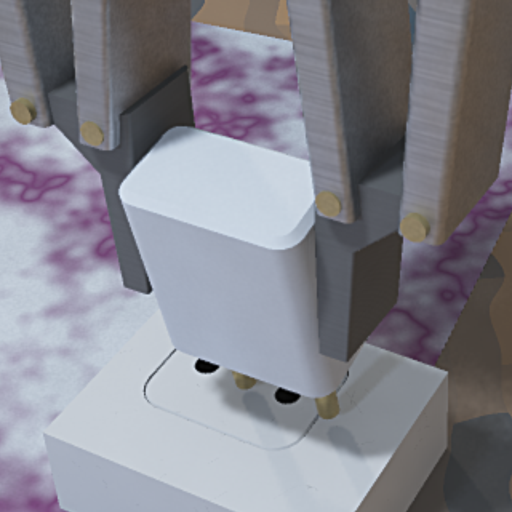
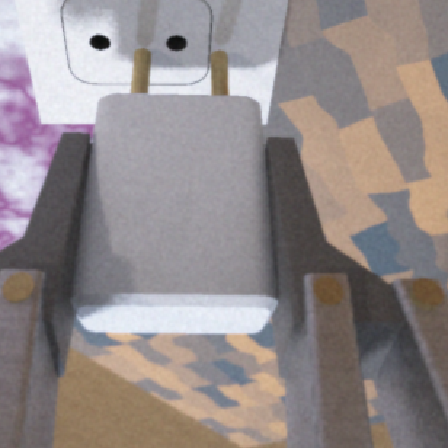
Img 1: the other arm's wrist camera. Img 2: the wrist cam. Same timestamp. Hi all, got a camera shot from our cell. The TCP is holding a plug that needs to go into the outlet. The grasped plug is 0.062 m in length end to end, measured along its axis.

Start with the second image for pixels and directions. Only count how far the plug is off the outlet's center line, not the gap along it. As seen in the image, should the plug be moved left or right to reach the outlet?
Left
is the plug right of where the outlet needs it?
yes
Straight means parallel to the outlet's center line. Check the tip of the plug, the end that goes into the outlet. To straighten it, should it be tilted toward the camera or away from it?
Away from it
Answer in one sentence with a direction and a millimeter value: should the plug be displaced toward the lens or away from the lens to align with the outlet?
It should be displaced 2 mm toward the lens.
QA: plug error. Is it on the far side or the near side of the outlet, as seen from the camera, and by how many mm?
Far side, 2 mm
